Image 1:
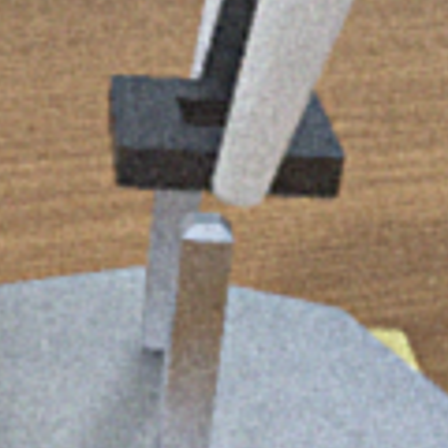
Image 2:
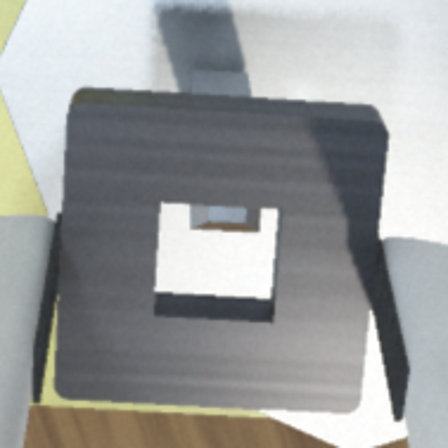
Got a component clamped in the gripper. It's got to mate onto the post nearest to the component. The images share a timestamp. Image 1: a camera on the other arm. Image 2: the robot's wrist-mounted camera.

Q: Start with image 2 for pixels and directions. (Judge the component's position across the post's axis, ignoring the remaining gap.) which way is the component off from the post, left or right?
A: left
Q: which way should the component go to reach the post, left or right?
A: right
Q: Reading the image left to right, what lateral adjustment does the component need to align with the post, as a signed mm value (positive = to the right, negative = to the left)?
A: +1.4 mm
